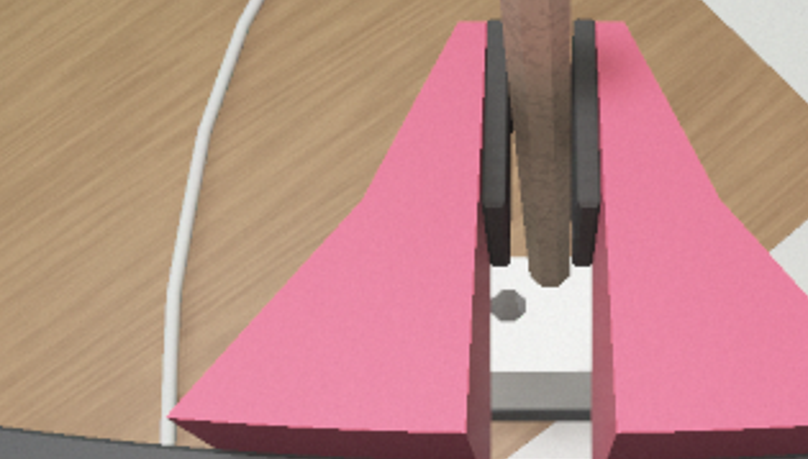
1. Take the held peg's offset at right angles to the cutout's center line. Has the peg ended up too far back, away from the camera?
No
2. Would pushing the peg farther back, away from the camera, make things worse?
No
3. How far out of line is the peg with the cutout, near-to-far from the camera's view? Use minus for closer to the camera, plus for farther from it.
-8.7 mm
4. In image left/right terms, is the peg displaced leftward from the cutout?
No
